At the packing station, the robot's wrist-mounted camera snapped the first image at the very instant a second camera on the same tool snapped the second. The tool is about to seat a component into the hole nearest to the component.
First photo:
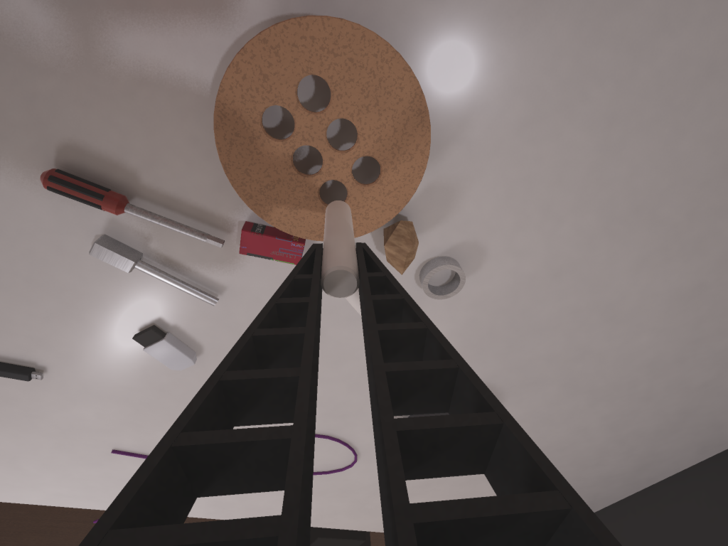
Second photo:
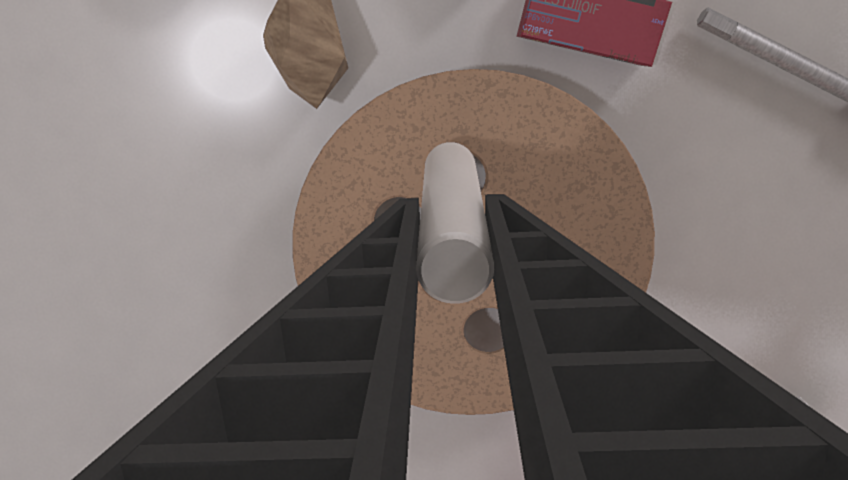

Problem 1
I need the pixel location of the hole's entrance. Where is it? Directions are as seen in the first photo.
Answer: x=333, y=194
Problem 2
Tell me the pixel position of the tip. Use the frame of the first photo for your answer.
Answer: x=338, y=212
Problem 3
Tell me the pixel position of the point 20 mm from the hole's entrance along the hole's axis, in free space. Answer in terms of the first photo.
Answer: x=333, y=209
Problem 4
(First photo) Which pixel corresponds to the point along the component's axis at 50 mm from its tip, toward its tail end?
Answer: x=339, y=256
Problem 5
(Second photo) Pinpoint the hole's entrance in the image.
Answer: x=458, y=178
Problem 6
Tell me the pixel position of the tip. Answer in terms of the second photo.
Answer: x=450, y=166
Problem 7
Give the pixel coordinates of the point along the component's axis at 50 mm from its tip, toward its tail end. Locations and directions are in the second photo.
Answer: x=453, y=229
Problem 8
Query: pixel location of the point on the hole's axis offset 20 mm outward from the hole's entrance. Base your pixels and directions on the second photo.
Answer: x=460, y=193
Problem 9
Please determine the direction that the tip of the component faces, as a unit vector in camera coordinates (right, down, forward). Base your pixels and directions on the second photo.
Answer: [0.03, -0.36, 0.93]
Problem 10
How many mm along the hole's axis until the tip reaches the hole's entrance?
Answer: 11.1 mm
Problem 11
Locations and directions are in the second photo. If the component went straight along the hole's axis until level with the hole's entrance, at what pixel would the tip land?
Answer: x=449, y=159
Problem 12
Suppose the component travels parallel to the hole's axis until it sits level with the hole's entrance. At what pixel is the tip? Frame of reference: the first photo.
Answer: x=338, y=203
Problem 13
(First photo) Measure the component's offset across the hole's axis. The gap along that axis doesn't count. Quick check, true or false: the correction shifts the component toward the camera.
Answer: True
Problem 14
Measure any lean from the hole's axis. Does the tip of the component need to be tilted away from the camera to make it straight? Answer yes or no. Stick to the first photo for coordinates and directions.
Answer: no
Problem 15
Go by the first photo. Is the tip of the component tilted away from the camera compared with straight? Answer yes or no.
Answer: yes
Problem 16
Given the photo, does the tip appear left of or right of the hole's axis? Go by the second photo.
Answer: left
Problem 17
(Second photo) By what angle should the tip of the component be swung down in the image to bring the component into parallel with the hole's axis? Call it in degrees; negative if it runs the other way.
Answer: +5
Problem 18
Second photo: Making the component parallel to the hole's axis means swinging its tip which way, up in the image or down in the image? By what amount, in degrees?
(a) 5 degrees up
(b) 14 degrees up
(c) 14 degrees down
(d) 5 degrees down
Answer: d
